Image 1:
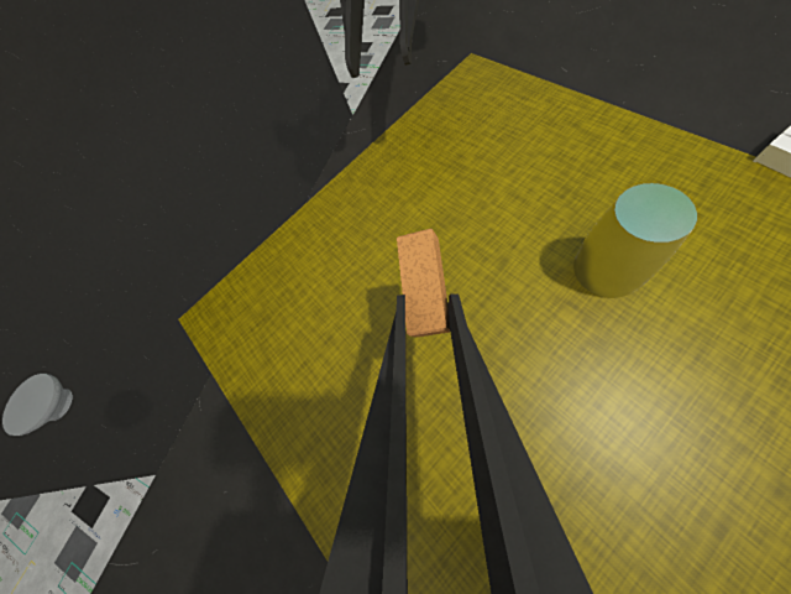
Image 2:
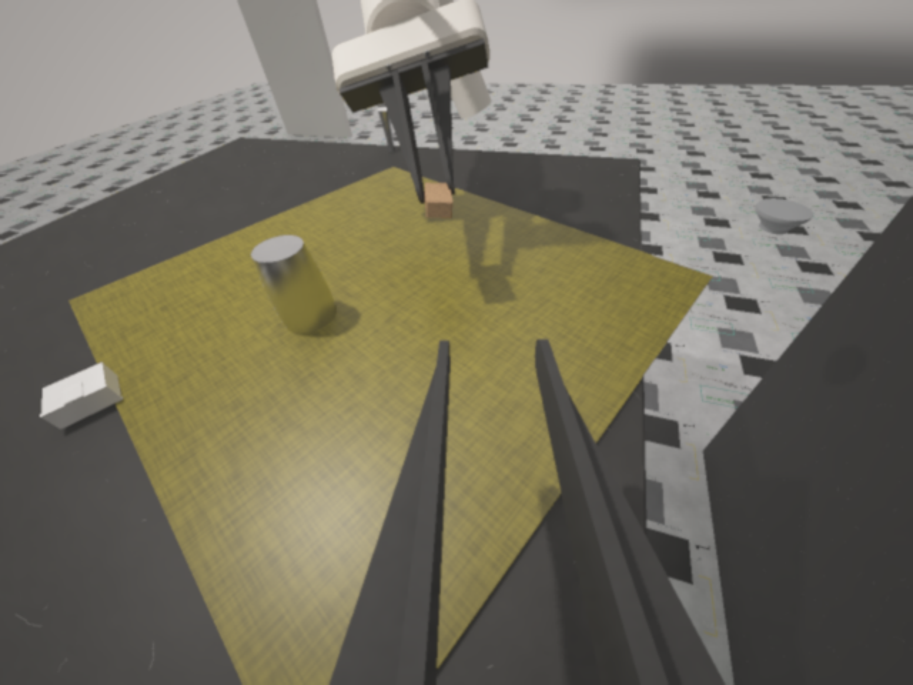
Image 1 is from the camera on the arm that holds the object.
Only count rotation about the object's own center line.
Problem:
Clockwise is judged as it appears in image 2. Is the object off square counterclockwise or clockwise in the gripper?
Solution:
clockwise
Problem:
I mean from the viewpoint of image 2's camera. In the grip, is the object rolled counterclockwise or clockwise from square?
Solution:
clockwise
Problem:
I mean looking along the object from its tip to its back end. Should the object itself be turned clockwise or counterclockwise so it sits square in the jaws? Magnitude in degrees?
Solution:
19 degrees counterclockwise
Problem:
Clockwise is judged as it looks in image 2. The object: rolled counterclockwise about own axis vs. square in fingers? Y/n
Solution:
no
